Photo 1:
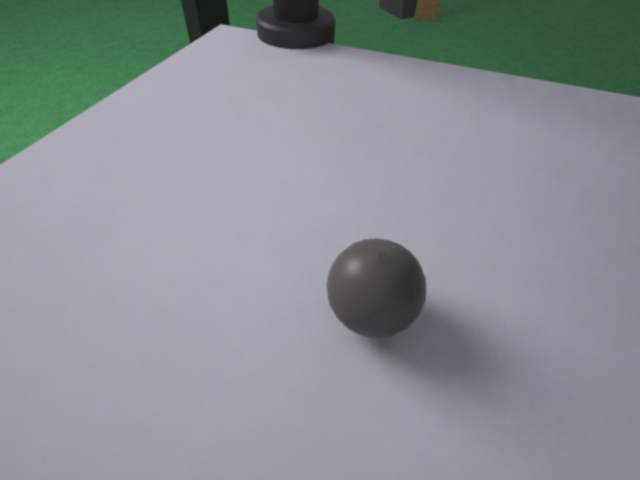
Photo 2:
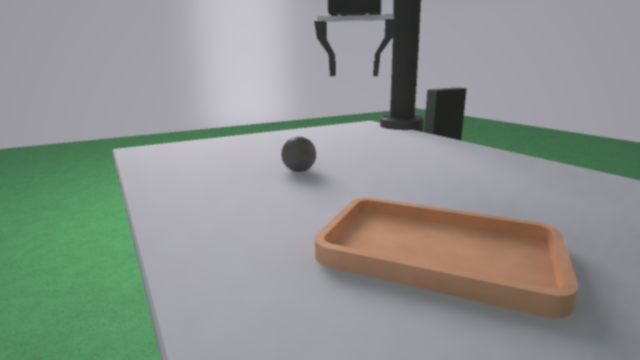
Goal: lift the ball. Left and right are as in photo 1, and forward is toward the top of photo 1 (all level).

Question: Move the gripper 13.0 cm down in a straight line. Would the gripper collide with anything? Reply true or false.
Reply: true
